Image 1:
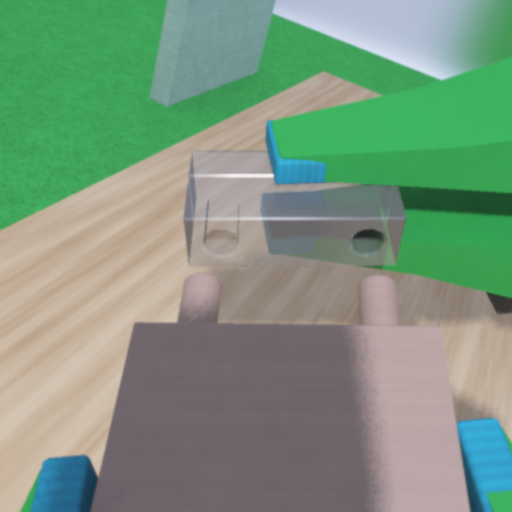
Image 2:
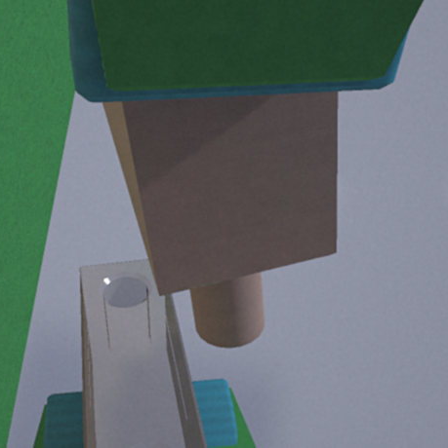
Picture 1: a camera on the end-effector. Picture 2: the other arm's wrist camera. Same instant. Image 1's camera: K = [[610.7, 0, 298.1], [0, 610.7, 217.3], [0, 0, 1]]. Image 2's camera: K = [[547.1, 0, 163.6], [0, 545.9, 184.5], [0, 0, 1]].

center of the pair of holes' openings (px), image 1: (294, 243)
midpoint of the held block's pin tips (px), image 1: (289, 282)
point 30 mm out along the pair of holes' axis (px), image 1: (303, 366)
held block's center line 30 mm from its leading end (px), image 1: (284, 452)
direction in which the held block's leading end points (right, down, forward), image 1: [0.02, -0.75, 0.67]
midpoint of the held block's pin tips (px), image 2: (192, 242)
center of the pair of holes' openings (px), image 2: (135, 365)
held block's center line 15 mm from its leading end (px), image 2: (176, 129)
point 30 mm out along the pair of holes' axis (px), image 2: (120, 173)
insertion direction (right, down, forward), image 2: [0.02, 0.85, 0.52]
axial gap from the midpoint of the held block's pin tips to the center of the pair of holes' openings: 18.2 mm
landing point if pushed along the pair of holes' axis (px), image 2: (192, 346)
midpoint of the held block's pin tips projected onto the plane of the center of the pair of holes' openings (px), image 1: (286, 214)
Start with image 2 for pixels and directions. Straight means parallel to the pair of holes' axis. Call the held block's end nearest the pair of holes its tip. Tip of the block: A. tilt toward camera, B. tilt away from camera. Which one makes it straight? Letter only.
B
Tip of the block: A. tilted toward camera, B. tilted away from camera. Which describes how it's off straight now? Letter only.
A
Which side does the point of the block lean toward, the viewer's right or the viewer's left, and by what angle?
The viewer's right, 7°
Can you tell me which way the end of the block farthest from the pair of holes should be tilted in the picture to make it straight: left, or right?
Right
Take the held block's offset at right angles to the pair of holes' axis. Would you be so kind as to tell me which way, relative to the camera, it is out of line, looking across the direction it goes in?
Away from the camera
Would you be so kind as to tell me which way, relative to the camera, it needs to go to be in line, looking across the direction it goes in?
Toward the camera
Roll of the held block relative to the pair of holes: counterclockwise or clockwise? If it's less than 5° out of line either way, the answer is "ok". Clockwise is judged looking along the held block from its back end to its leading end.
ok
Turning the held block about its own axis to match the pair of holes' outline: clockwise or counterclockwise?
clockwise
